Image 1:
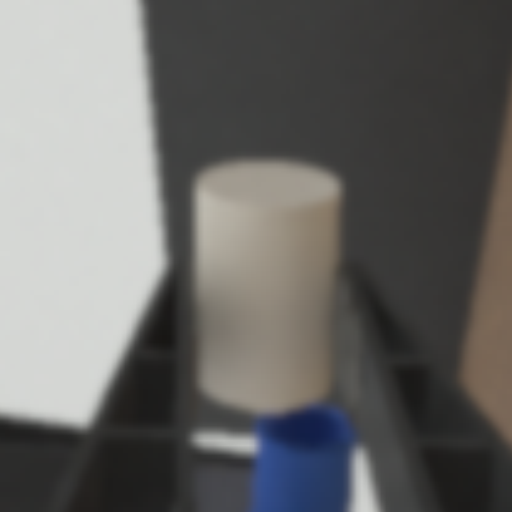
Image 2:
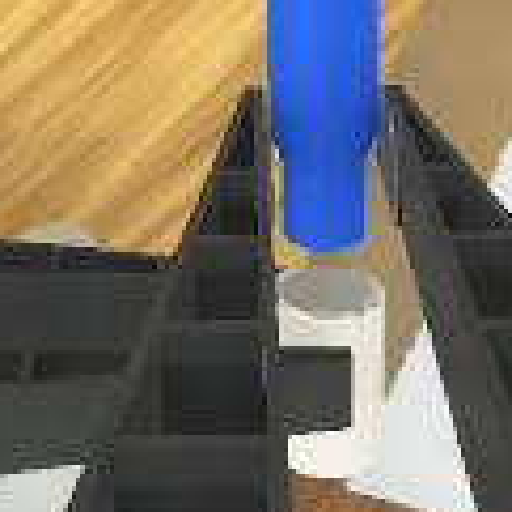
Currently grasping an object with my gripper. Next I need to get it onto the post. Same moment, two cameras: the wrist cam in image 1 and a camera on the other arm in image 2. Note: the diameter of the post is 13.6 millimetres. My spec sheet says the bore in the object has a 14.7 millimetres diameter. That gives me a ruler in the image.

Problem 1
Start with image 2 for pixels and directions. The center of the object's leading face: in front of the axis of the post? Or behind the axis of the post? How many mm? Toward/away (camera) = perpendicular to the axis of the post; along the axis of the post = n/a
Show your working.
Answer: Image 2: leading end at (325, 289), post at (323, 231)
Image 1: leading end at (262, 379), post at (306, 426)
Let g be the gap along the axis, d the offset away from image 2's camera, and s the offset to the right in image 2
s ≈ 0.3 mm
In image 2 it looks 9.1 mm out along the axis: 0.88 g - 0.47 d = 9.1
In image 1 it looks -6.1 mm across the axis (right is positive): 0.98 d - 0.18 s = -6.1
Solving: g = 7.0 mm, d = -6.2 mm
Answer: In front, 6.2 mm

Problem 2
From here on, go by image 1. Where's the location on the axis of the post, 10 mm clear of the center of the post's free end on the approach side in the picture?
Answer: (309, 359)

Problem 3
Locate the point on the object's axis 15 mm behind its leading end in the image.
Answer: (265, 277)

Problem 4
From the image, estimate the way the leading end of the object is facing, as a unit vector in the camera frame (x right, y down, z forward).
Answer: [0.02, 0.96, 0.27]

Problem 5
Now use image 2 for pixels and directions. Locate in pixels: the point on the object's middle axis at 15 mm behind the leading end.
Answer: (325, 371)

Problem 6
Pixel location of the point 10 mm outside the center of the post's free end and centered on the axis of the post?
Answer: (323, 286)

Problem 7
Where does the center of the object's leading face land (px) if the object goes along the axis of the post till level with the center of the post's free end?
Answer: (325, 250)

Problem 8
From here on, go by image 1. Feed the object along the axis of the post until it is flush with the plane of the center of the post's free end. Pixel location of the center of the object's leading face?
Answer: (261, 425)

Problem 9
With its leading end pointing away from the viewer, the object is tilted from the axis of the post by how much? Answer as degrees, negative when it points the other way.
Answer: 0

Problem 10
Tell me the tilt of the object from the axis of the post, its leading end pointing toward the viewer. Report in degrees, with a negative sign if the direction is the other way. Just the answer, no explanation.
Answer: 0
